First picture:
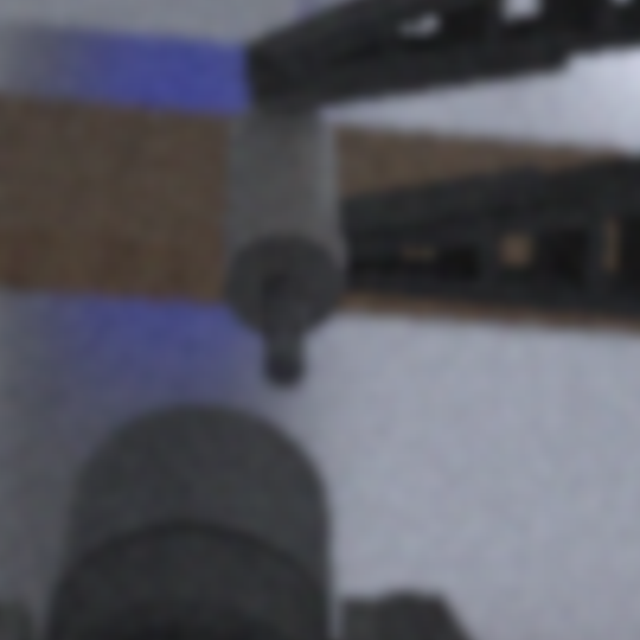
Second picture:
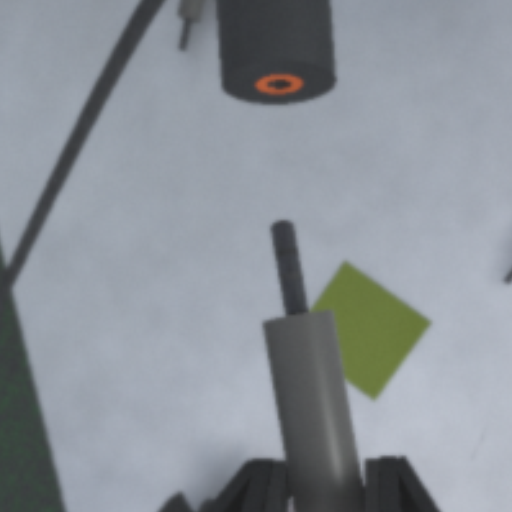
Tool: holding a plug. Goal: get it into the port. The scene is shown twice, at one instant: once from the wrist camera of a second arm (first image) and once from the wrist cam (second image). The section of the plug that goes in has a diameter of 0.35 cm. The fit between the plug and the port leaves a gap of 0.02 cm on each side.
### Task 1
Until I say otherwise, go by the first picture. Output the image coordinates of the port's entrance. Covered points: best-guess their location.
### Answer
(200, 519)

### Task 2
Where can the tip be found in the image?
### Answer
(284, 375)

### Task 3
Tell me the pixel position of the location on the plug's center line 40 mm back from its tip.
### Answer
(281, 155)

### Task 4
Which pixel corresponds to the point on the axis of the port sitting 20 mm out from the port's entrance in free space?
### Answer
(211, 384)

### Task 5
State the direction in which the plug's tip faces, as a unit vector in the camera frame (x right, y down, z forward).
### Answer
[0.02, 0.48, -0.88]

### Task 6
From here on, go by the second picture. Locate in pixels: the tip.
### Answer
(281, 222)

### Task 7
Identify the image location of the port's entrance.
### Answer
(279, 84)

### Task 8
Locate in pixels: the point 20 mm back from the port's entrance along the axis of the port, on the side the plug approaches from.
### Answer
(288, 212)

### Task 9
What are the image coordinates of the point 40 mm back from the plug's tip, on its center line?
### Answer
(328, 494)

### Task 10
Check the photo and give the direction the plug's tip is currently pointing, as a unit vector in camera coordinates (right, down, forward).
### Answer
[-0.17, -0.98, 0.03]

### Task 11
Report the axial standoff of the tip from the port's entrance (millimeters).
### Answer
23 mm

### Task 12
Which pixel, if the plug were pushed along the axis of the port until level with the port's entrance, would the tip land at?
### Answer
(270, 70)

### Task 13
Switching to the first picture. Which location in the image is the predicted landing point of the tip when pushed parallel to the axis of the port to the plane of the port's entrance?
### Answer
(284, 524)

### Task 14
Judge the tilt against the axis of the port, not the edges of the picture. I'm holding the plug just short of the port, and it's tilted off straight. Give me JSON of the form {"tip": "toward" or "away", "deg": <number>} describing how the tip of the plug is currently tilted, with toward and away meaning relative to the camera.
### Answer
{"tip": "away", "deg": 6}

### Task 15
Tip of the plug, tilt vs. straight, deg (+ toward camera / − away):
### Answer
-6°

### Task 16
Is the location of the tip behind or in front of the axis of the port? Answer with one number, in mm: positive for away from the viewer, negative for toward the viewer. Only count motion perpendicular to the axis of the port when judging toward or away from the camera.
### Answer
0

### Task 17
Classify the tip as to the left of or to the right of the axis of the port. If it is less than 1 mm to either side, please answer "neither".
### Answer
Right

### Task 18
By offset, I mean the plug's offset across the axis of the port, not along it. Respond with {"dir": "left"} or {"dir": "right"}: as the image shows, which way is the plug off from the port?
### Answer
{"dir": "right"}
